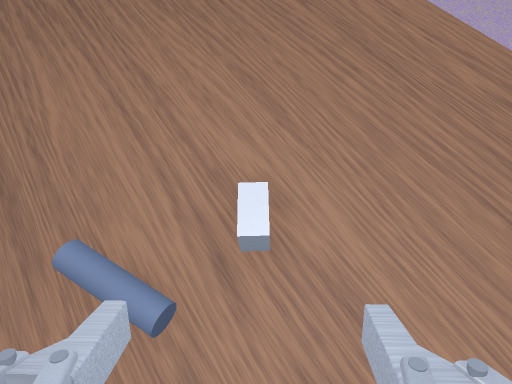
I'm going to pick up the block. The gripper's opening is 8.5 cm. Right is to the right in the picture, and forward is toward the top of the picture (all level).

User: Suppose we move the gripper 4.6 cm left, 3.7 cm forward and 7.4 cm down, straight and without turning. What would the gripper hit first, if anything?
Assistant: The plastic rod

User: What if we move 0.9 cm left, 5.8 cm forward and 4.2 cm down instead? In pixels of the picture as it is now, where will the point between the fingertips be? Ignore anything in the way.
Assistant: (235, 222)

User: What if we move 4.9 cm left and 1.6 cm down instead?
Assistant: (127, 328)
